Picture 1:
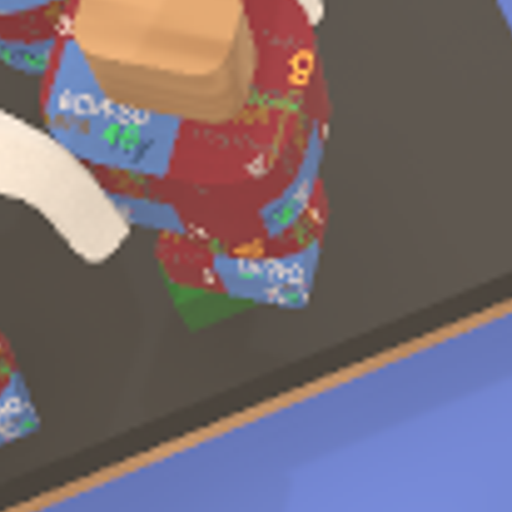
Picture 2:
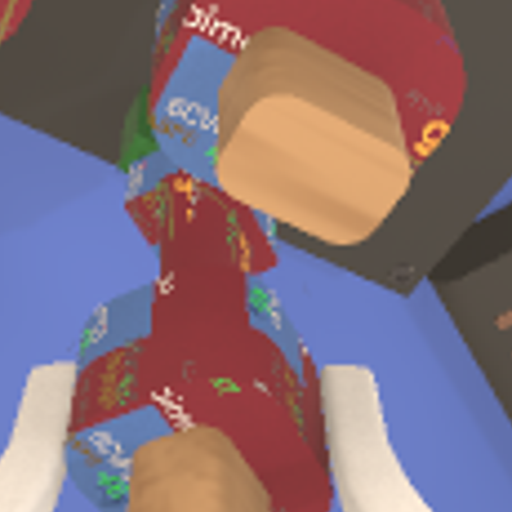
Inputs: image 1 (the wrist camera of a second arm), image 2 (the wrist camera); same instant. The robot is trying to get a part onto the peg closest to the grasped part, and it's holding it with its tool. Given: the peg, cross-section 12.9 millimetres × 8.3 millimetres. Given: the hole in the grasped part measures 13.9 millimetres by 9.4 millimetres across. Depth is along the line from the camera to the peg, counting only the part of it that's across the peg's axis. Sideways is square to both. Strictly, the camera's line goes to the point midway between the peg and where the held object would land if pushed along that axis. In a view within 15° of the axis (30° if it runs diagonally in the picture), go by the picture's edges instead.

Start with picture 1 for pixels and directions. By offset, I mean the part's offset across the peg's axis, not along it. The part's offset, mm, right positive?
9.2 mm
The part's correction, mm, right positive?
-9.2 mm
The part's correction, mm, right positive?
-9.2 mm
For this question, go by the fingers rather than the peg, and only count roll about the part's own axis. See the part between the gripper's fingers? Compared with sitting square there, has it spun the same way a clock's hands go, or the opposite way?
It has spun the opposite way to a clock's hands, by 27°.
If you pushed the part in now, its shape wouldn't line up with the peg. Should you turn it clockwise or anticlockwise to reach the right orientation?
Turn it anticlockwise.
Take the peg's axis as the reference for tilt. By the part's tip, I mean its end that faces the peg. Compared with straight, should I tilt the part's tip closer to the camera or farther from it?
Farther from the camera.
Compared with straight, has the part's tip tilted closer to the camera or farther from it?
Closer to the camera.
